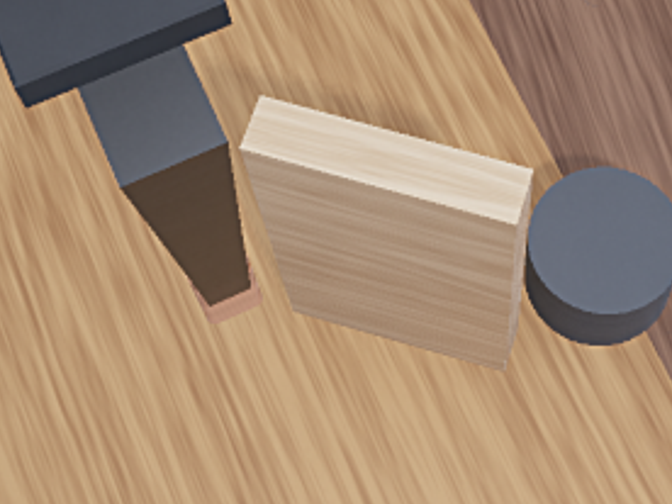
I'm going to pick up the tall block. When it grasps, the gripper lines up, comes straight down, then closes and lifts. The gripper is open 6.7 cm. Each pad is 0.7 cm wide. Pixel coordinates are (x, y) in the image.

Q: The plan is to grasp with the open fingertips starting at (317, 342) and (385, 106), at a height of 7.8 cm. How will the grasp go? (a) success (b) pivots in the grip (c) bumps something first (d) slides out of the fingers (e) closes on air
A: a
